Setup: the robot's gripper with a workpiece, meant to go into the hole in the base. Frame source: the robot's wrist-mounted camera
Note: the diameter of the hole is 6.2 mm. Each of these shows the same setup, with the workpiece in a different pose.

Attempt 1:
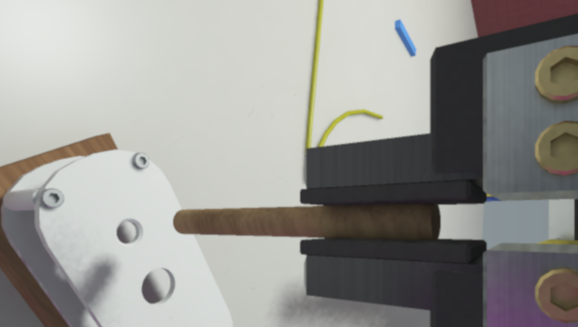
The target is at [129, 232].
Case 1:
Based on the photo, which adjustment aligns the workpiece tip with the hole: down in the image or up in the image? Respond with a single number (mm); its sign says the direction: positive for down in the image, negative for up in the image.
+2.9
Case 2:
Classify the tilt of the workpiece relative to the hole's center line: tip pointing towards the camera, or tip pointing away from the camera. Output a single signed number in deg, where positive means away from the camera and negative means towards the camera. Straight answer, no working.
0.0
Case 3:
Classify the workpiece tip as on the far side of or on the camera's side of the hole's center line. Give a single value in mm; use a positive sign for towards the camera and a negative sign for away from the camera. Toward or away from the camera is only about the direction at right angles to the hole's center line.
-0.8
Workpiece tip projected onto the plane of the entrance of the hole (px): [133, 221]

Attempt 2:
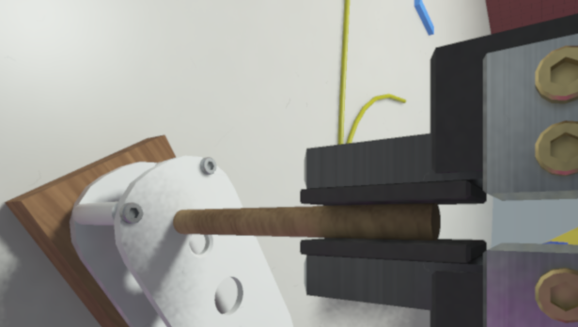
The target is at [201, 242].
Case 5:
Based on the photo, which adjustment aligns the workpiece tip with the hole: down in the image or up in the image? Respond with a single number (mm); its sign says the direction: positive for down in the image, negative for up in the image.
+5.0
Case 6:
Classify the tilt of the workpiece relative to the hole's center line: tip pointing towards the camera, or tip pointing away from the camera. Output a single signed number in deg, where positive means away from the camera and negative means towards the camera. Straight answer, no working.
0.0
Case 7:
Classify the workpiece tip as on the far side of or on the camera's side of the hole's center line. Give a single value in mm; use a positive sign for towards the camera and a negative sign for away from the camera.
+5.6
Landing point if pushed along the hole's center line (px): [183, 221]
